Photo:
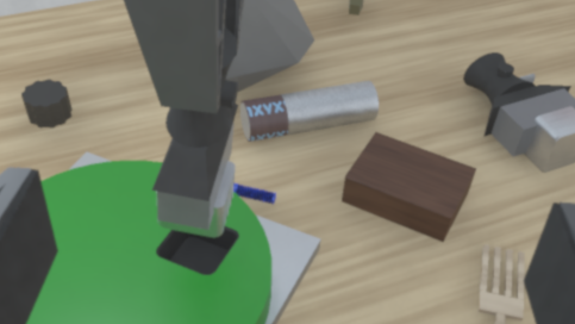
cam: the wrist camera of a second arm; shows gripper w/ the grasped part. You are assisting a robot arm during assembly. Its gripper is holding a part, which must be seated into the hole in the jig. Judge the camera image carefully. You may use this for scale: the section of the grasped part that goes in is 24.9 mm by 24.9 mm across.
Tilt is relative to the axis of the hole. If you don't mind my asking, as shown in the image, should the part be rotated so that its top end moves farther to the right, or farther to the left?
Its top end should move 5° farther to the left.
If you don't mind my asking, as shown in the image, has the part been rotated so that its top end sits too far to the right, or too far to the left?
Its top end sits 5° too far to the right.
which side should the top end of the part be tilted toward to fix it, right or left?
left
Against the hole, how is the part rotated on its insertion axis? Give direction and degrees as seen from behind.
Anticlockwise 17°
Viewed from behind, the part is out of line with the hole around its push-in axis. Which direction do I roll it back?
Clockwise
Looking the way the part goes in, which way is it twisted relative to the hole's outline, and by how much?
Counterclockwise, 17°
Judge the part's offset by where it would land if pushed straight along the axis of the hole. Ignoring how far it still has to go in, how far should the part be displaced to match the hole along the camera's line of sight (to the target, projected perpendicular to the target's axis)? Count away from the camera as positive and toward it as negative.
+1.9 mm
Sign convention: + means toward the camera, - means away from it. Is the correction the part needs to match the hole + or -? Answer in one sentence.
The correction is -.
